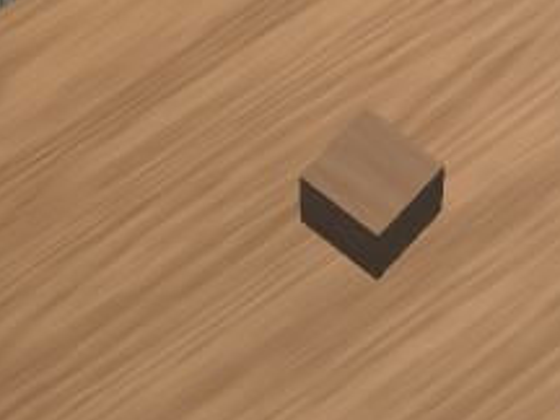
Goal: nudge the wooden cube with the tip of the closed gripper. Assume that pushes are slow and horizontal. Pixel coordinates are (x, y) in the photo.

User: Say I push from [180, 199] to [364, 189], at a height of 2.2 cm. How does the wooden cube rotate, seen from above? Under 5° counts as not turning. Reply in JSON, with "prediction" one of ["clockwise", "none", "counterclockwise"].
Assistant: {"prediction": "none"}
